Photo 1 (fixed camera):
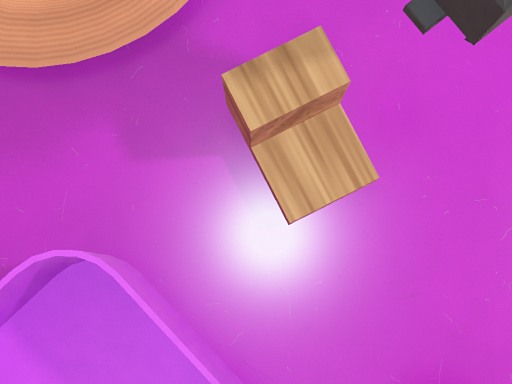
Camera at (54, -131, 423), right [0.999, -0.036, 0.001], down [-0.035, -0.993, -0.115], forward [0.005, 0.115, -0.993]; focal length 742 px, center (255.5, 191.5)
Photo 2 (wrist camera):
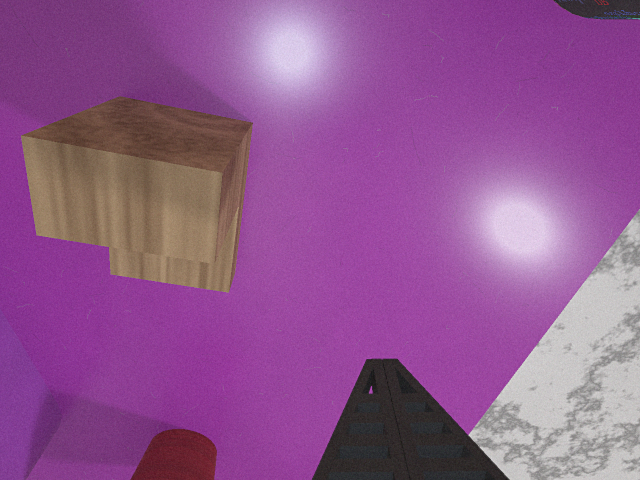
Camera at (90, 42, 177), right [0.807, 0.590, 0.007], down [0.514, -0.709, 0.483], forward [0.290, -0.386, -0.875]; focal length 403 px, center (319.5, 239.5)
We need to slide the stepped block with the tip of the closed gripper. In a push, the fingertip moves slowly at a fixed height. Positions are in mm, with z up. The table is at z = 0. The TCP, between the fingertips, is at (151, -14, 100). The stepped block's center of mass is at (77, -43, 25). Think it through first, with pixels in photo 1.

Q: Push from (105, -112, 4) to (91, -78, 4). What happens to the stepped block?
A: Center of mass: (292, 114)
Path: (344, 241) to (317, 181)
The line of the push goes through the center of mass.
That leaves almost no lever to turn it.
Answer: It slides along with almost no turn.
